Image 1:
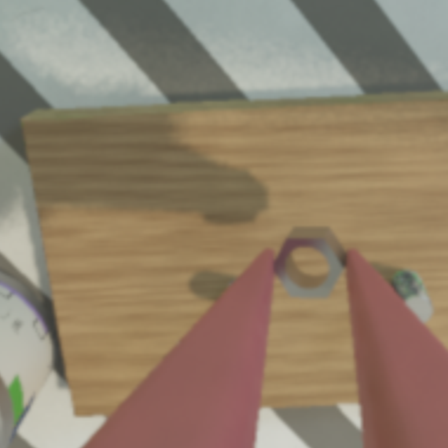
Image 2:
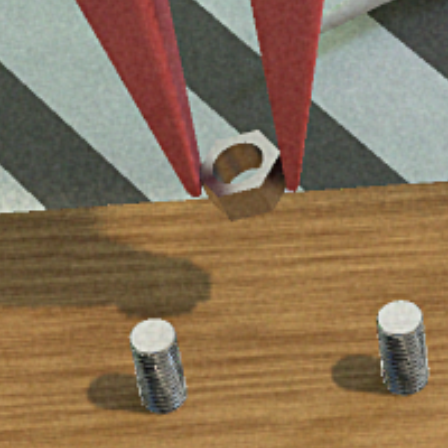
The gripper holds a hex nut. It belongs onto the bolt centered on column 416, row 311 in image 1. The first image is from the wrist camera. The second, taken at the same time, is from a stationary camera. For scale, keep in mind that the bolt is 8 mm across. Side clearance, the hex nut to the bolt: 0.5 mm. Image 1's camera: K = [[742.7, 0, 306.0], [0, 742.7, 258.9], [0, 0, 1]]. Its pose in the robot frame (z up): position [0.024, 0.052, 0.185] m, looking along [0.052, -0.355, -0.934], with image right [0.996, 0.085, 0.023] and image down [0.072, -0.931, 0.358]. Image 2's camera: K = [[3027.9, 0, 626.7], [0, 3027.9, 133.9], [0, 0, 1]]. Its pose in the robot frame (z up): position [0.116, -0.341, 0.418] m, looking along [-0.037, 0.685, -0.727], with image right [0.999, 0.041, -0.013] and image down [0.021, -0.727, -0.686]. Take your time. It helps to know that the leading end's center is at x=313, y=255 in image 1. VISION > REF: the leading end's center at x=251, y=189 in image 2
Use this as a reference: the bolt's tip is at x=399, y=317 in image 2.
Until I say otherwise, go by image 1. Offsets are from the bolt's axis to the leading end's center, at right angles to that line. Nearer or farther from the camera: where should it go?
farther
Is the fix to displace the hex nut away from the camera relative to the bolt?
Yes
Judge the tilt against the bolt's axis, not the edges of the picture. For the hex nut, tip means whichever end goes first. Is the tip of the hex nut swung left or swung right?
It's swung right.
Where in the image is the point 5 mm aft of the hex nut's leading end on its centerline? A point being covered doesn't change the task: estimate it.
x=308, y=264
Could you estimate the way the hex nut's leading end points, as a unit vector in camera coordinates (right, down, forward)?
[0.21, -0.37, 0.91]
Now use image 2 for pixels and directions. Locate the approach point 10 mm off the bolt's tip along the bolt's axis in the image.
x=395, y=278
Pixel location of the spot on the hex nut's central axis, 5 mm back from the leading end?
x=241, y=170
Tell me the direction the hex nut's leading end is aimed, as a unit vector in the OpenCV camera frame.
[0.24, 0.64, 0.73]
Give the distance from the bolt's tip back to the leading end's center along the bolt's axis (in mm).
12.7
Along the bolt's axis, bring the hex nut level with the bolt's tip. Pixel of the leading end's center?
x=259, y=239
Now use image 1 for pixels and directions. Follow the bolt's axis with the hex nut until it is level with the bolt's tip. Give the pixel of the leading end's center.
x=312, y=235
